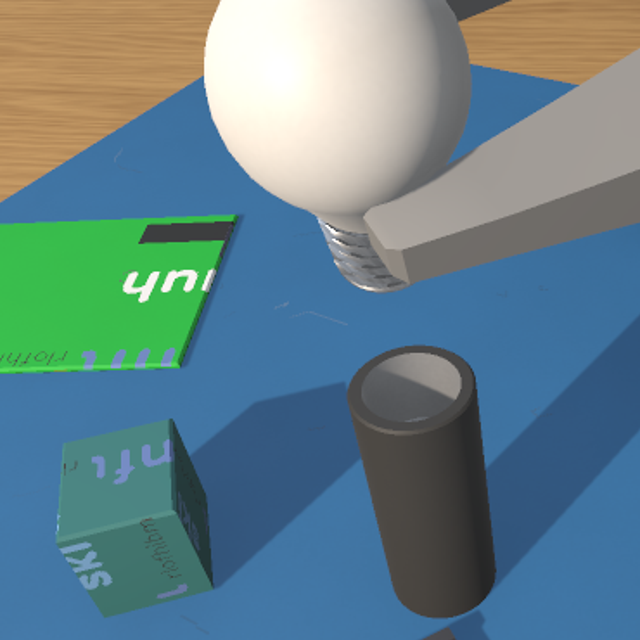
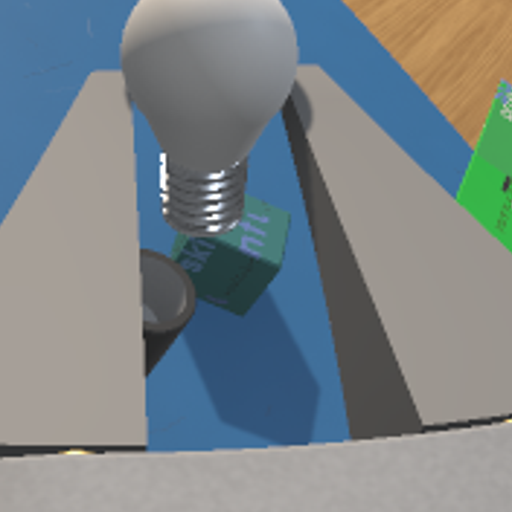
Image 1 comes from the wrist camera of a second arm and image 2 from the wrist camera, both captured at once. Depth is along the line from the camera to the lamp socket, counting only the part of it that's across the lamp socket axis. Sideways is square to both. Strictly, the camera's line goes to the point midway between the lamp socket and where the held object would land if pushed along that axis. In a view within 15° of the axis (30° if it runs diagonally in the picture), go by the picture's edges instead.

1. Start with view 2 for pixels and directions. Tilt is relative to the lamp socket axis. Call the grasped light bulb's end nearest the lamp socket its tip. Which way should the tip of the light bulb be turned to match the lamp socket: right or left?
Left
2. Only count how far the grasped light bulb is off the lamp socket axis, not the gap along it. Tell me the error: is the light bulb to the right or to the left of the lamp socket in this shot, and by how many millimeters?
To the right, 1 millimeter
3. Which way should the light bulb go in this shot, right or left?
It should go left.
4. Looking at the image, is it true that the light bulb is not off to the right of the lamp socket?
No
